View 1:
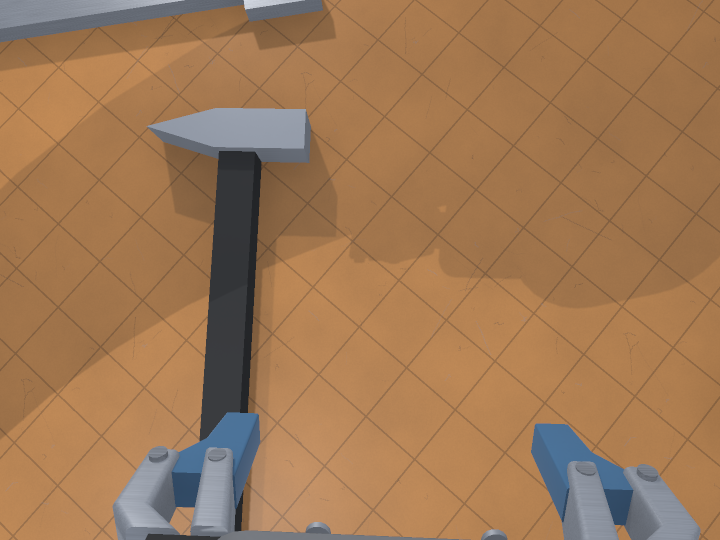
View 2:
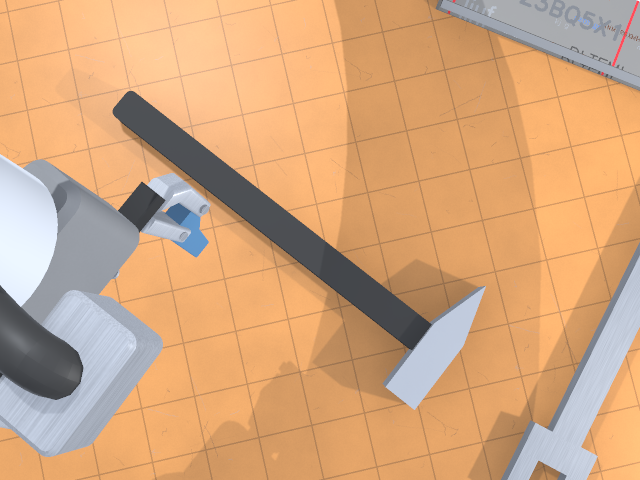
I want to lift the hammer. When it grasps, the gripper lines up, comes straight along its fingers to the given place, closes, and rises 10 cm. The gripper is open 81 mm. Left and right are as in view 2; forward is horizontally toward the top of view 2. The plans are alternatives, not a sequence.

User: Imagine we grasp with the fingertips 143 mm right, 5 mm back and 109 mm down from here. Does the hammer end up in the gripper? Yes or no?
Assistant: Yes

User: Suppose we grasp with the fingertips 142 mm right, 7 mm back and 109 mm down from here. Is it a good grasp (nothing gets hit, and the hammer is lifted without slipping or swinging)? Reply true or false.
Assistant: true

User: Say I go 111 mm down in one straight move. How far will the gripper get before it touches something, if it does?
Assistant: All the way

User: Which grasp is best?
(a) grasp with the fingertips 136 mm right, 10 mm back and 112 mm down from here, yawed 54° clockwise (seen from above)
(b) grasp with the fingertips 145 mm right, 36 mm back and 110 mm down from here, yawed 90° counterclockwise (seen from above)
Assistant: (b)

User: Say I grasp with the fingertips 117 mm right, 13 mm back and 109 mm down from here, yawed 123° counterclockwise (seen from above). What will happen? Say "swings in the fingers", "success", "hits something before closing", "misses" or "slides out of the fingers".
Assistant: hits something before closing

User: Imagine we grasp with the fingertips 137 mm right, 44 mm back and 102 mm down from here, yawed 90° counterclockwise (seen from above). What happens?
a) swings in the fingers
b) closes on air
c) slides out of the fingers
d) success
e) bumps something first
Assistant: d

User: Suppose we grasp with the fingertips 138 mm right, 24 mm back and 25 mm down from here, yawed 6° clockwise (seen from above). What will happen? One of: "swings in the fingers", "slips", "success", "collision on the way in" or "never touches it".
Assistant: never touches it

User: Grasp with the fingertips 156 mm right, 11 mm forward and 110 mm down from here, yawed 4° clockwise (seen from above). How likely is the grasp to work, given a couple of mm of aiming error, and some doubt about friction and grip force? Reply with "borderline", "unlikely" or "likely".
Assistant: likely

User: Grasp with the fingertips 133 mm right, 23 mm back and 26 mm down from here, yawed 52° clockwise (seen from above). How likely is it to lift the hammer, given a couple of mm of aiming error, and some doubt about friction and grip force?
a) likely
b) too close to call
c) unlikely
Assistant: c
